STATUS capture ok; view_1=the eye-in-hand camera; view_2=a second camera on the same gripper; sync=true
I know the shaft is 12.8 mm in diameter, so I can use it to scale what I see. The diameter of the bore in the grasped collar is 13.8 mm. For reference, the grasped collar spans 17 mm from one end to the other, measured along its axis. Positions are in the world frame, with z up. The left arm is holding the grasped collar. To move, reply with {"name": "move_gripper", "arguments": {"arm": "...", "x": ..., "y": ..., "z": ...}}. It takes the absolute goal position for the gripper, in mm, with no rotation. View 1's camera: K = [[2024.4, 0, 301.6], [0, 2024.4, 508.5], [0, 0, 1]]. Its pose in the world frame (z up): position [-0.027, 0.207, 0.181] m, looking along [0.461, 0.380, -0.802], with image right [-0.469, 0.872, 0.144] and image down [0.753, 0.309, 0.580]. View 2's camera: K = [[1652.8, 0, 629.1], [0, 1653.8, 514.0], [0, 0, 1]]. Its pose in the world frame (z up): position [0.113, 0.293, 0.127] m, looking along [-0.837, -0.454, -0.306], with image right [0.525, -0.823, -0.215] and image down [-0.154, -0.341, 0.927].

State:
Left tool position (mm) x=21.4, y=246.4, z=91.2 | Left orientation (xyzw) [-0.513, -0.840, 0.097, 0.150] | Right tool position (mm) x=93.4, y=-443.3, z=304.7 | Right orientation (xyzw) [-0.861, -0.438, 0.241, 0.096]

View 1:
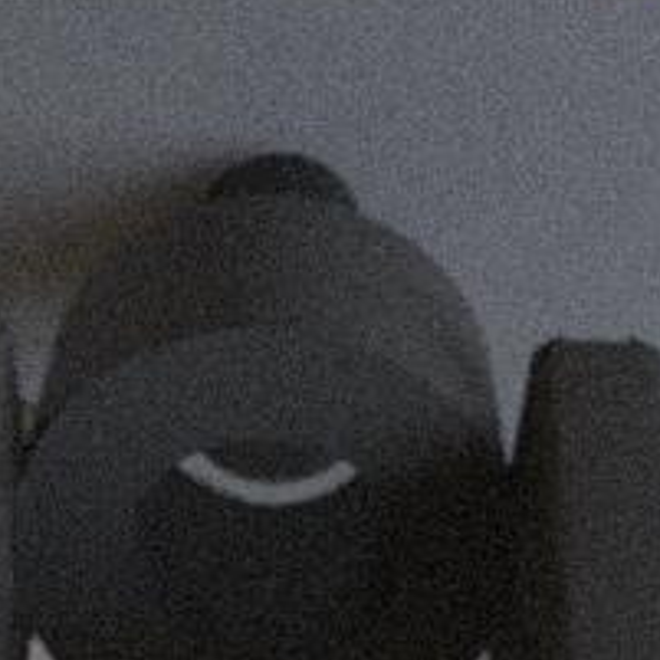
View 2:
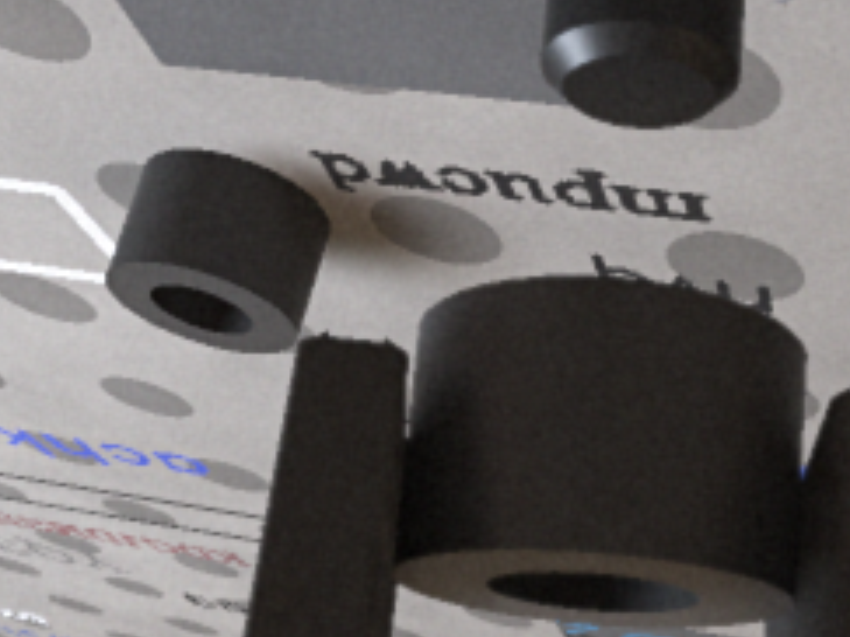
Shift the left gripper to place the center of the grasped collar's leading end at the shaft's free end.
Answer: {"name": "move_gripper", "arguments": {"arm": "left", "x": 28.8, "y": 252.5, "z": 78.1}}
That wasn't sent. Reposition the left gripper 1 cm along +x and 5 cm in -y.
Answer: {"name": "move_gripper", "arguments": {"arm": "left", "x": 31.4, "y": 196.4, "z": 91.2}}
